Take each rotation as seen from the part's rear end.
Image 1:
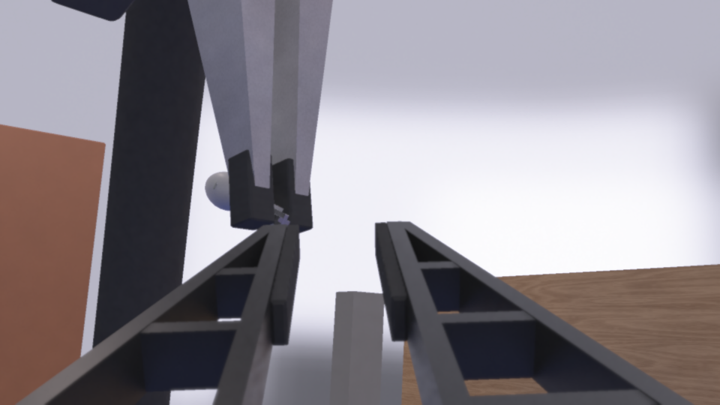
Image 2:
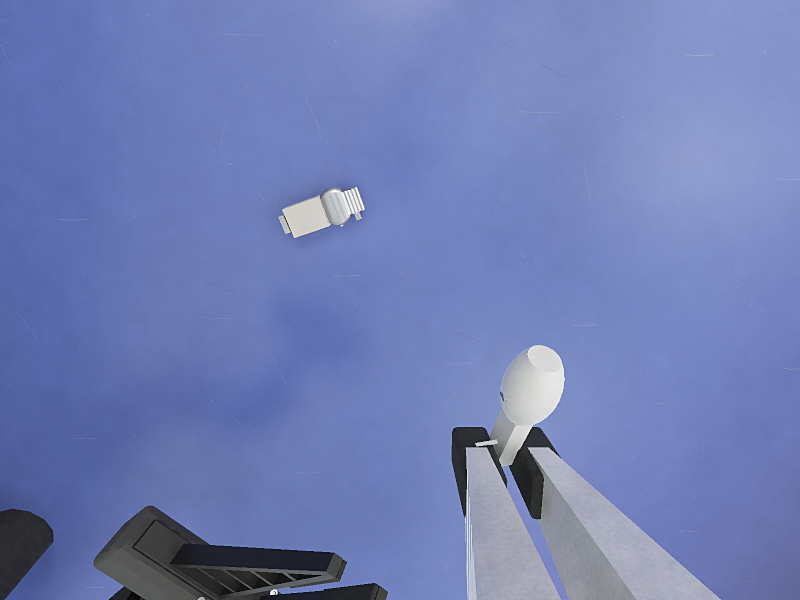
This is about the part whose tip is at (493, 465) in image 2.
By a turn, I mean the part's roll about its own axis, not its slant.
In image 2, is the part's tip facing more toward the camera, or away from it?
away

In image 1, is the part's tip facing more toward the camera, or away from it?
toward

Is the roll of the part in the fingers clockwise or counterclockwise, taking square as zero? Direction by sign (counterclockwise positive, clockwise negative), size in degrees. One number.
12.0
